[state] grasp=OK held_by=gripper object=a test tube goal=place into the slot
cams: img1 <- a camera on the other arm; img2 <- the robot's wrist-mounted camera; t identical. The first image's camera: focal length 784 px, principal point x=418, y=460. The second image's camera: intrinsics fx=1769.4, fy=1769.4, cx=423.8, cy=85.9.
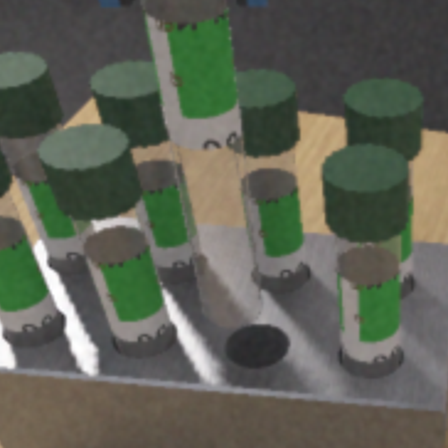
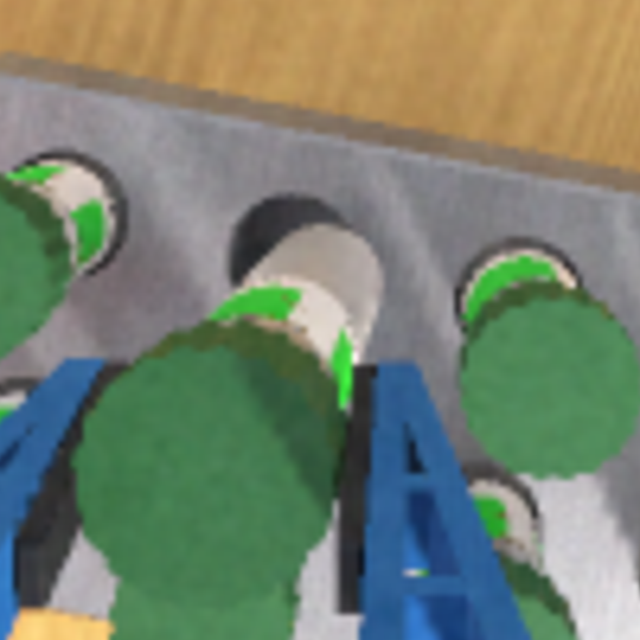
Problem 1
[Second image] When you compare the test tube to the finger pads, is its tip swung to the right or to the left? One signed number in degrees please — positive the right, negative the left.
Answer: 2.0
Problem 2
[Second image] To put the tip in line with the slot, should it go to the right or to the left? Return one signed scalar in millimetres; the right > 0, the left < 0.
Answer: -5
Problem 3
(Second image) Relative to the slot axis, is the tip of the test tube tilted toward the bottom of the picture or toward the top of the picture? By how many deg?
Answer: Down, 0.7 degrees
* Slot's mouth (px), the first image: x=257, y=345
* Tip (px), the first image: x=233, y=309
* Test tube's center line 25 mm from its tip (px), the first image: x=222, y=237
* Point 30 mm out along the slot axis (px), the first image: x=242, y=264
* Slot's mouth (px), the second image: x=291, y=259
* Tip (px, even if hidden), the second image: x=323, y=284
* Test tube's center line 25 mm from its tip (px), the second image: x=306, y=311
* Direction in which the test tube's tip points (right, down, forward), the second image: [0.03, -0.03, 1.00]
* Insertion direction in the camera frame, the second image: [-0.01, -0.04, 1.00]
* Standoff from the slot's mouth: 13 mm
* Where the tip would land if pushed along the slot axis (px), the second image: x=327, y=271
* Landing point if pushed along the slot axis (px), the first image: x=240, y=342
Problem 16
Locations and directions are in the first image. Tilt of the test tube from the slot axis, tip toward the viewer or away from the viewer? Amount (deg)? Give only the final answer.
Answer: Away, 1.0 degrees
